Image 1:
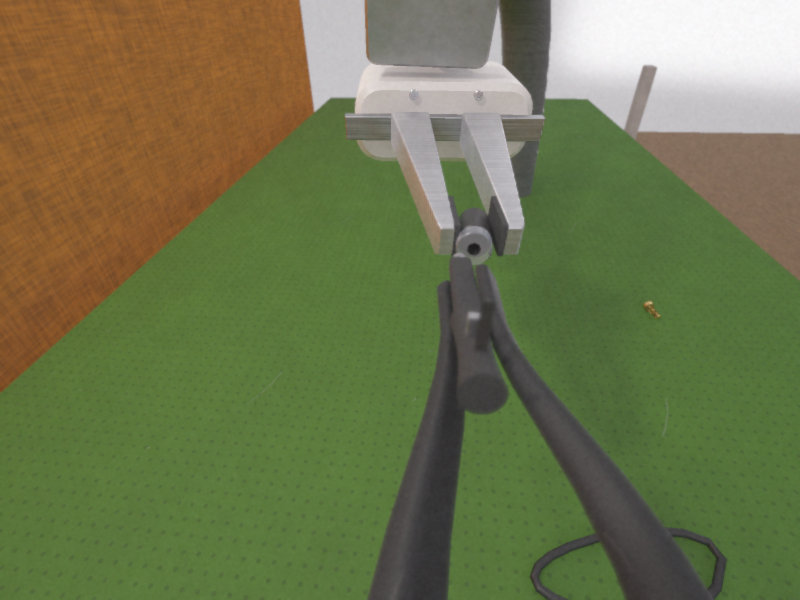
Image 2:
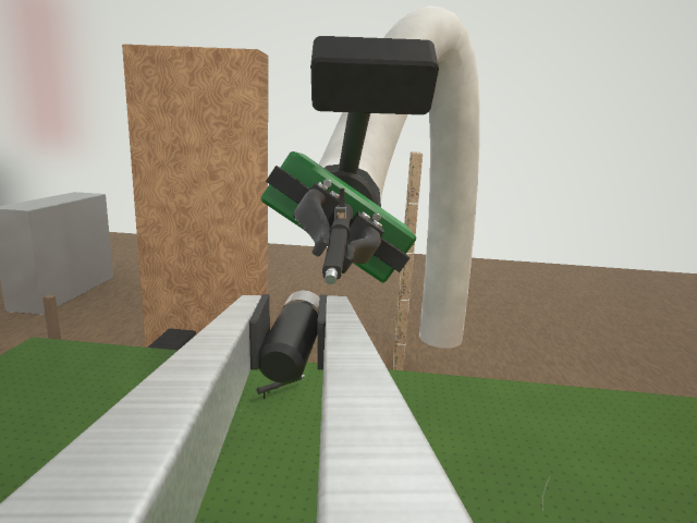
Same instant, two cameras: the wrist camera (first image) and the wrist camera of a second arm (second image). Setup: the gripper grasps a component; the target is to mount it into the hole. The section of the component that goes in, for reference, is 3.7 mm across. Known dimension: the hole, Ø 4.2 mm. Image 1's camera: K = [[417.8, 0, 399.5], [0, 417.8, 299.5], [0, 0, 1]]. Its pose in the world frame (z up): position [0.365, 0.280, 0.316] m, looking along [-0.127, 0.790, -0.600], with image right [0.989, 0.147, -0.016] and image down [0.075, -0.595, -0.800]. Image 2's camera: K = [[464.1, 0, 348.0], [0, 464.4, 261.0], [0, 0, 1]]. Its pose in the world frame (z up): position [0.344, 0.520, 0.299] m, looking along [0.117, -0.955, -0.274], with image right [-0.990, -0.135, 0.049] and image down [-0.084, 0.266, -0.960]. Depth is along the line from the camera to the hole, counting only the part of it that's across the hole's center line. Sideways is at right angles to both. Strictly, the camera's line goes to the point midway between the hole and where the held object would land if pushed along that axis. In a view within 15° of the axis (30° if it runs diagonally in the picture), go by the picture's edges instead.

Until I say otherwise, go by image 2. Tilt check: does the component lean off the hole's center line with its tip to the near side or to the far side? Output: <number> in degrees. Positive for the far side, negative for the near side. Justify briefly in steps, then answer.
Tip at [330, 279]
50 mm back along its center line: [341, 221]
If it were straight, that would be at [352, 226]
The difference has a component of 1.3 px to the near side
At about 2.3 px/mm, that's 1.3 / 2.3 = 0.6 mm
Its rear end leans asin(0.6 / 50) = 1° that way, so its tip points to the far side
=> 1
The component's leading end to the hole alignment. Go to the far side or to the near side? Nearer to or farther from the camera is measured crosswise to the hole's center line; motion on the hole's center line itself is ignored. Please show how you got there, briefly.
Image 2: tip at [330, 279], hole at [305, 307]
Image 1: tip at [458, 258], hole at [474, 249]
Let g be the gap along the axis, d the offset away from image 2's camera, and s the offset to the right in image 2
s ≈ 3.4 mm
In image 2 it looks 11.0 mm out along the axis: 0.53 g - 0.85 d + 0.02 s = 11.0
In image 1 it looks 2.5 mm out along the axis: 0.37 g + 0.9 d + 0.23 s = 2.5
Solving: g = 14.3 mm, d = -4.0 mm
=> far side
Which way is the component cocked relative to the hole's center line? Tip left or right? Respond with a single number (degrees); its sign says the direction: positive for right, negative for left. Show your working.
Tip at [330, 279]
50 mm back along its center line: [341, 221]
If it were straight, that would be at [352, 226]
The difference has a component of 11.5 px left
At about 2.46 px/mm, that's 11.5 / 2.46 = 4.7 mm
Its rear end leans asin(4.7 / 50) = 5° that way, so its tip points right
=> 5
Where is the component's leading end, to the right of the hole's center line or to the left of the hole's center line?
right
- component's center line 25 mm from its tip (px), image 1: [465, 296]
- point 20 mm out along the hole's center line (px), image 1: [474, 276]
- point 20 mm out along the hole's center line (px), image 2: [319, 277]
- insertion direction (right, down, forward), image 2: [-0.14, 0.40, -0.91]
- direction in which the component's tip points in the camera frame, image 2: [-0.06, 0.44, -0.90]
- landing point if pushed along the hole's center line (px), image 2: [321, 301]
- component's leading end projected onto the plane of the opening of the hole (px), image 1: [460, 241]
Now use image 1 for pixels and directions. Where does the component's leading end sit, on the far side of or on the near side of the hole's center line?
near side
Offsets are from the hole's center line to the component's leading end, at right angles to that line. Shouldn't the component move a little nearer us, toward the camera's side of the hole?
No
